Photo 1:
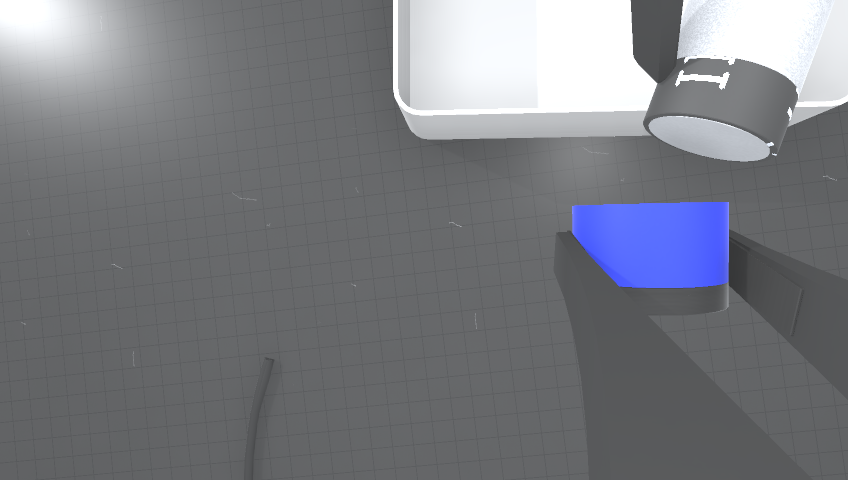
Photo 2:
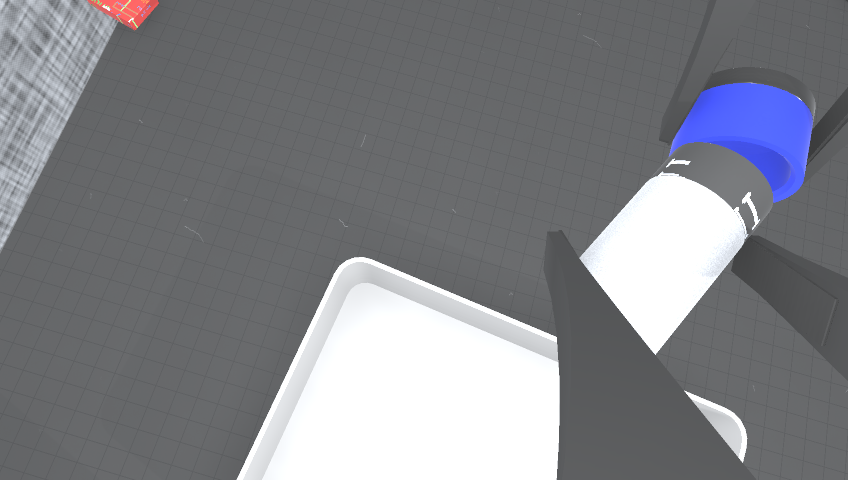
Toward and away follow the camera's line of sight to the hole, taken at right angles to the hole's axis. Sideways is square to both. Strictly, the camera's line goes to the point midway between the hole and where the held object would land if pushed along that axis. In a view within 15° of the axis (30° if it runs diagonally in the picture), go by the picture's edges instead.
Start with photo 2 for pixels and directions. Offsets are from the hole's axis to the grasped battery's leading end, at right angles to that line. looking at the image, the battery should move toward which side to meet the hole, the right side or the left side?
the right side
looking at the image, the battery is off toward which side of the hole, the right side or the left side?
the left side
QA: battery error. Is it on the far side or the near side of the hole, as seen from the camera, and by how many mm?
Near side, 18.6 mm
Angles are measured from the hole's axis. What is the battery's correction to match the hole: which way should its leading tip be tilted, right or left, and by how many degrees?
Left, 21 degrees
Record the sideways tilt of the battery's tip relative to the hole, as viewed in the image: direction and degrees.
Right, 21°
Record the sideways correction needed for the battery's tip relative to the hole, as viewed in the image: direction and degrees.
Left, 21°
